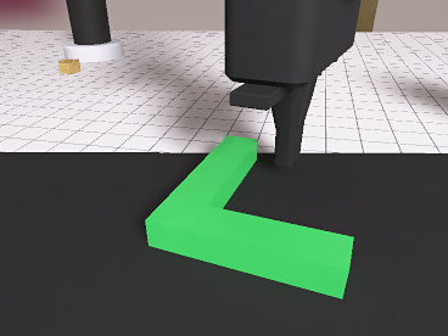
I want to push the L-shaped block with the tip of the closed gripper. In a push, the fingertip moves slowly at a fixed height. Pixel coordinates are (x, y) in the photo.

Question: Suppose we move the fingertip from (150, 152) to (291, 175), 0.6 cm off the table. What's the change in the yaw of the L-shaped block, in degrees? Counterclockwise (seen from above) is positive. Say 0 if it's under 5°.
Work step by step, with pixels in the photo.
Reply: In the photo, it goes mostly right.
The center of mass is at (229, 204).
The push's line passes above the center of mass.
Pushing right, above the center of mass, turns it clockwise.
Answer: -42
